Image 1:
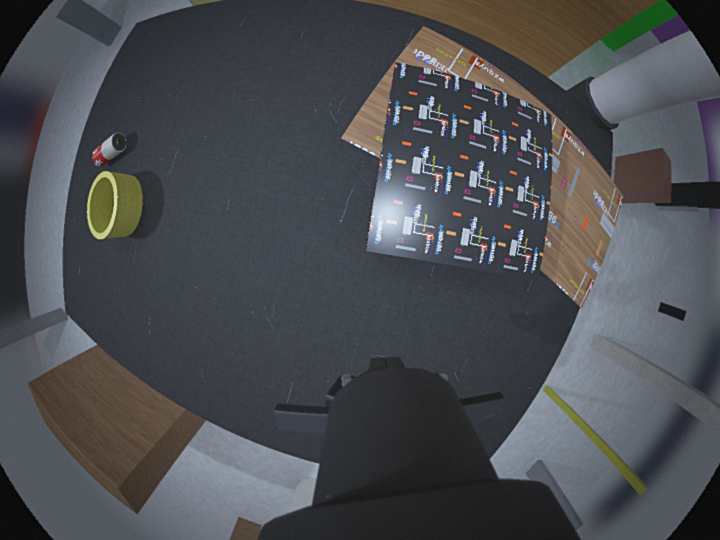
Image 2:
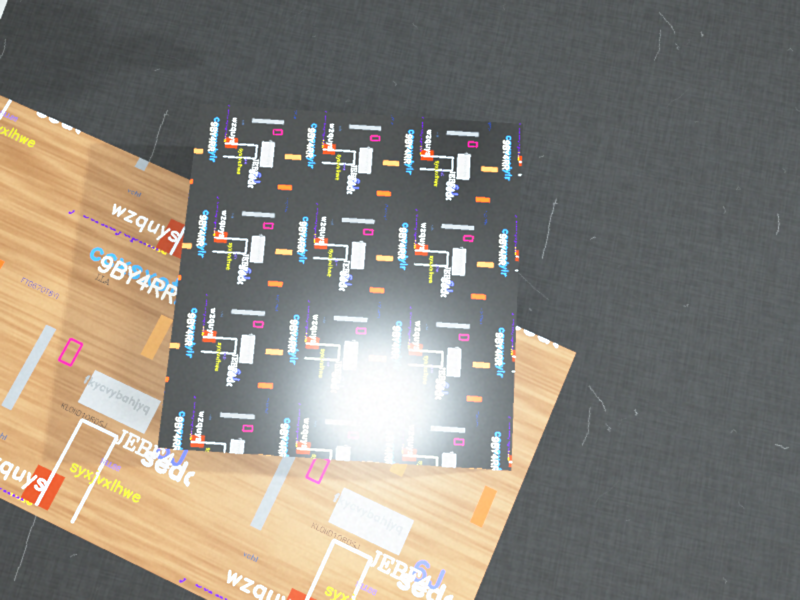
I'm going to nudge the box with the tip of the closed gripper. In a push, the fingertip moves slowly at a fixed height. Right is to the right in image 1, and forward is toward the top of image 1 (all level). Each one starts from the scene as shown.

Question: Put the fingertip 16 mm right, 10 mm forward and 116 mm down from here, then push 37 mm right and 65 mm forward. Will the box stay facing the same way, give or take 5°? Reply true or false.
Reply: true

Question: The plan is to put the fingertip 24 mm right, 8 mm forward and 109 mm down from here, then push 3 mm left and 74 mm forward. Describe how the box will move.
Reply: It slides, and turns clockwise by about 10° (seen from above).

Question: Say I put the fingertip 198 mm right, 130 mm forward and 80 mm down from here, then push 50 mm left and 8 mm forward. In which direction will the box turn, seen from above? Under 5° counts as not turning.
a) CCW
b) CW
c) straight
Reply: c

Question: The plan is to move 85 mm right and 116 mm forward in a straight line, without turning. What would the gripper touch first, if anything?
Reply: Nothing

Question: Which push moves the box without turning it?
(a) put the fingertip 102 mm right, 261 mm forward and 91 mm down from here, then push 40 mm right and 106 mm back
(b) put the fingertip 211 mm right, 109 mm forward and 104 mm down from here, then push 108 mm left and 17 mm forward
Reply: (b)
